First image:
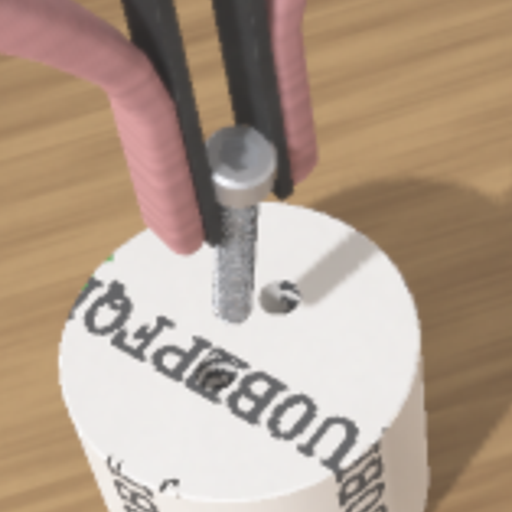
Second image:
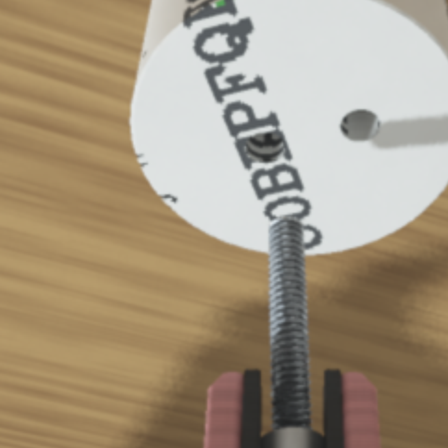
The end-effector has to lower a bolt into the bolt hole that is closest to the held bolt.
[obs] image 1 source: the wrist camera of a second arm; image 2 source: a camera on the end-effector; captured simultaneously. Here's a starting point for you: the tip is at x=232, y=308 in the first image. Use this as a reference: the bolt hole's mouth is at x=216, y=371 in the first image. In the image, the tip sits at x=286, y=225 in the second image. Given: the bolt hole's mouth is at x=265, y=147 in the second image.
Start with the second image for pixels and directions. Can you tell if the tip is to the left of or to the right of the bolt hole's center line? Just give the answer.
Right
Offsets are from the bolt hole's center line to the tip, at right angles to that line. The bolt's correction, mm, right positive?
-2 mm
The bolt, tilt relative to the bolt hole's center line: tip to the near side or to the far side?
Near side
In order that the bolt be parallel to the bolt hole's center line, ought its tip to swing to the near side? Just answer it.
No
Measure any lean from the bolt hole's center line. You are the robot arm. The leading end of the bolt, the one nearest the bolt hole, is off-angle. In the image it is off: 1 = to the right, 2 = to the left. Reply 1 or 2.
2
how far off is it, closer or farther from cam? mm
farther, 2 mm
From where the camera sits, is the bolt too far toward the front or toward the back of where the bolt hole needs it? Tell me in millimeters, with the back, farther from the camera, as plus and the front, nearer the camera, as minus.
+2 mm
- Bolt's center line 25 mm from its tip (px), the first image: x=238, y=173
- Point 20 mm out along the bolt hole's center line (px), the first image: x=187, y=254
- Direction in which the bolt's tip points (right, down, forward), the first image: [-0.10, 0.34, 0.94]
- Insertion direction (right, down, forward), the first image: [0.06, 0.48, 0.88]
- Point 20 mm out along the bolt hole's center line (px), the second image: x=261, y=273
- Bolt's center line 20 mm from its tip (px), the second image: x=290, y=395
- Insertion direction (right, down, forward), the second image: [0.00, -0.72, 0.69]
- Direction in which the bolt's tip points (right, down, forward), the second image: [-0.03, -0.85, 0.52]
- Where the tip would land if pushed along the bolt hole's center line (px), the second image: x=286, y=160
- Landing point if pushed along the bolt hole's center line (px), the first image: x=246, y=370
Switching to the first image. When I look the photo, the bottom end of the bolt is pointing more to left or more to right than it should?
left
